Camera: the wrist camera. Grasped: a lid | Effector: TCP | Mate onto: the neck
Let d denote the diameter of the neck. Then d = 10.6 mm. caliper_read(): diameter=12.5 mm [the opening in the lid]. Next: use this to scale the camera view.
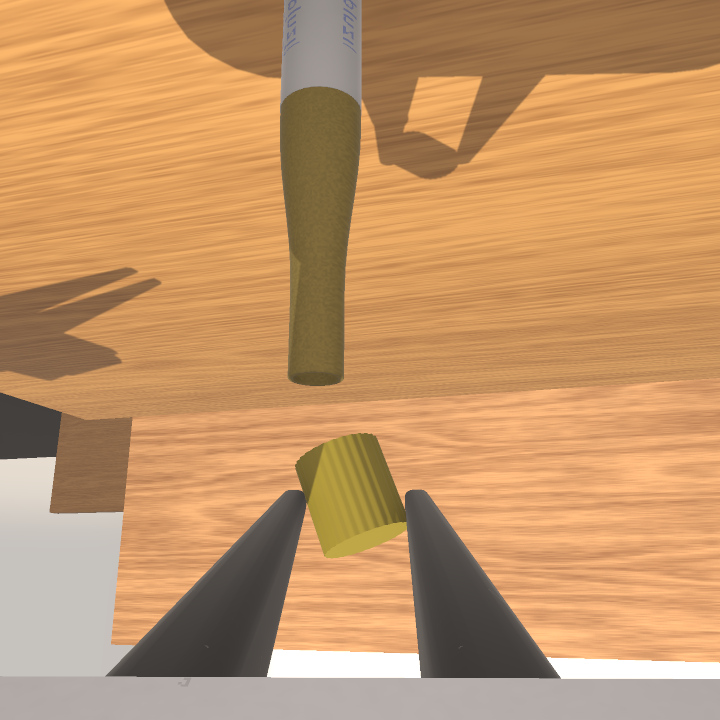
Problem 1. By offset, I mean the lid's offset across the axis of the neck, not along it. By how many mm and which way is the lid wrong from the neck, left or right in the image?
4 mm right
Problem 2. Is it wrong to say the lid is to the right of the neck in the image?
No
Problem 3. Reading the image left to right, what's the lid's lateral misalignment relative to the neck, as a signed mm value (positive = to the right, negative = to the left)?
+4 mm
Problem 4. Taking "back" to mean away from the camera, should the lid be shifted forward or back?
forward
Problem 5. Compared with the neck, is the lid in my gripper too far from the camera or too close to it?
It's too far from the camera.
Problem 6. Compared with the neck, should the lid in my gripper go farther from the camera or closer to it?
It should go closer to the camera.
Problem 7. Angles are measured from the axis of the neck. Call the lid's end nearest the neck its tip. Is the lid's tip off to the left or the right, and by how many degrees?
The left, 19°
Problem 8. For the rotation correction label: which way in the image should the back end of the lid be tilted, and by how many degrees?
Left, 19°
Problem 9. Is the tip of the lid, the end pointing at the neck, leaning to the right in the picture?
No
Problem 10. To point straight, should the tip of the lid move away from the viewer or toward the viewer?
toward
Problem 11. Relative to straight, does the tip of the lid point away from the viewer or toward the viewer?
away
